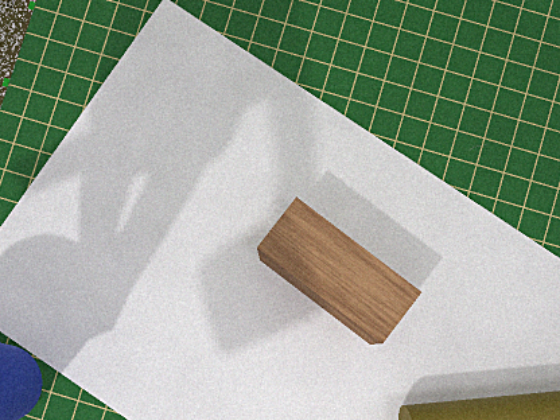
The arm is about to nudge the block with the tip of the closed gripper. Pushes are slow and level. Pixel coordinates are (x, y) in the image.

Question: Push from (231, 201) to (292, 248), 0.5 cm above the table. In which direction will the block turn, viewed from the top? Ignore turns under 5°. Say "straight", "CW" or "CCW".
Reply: straight
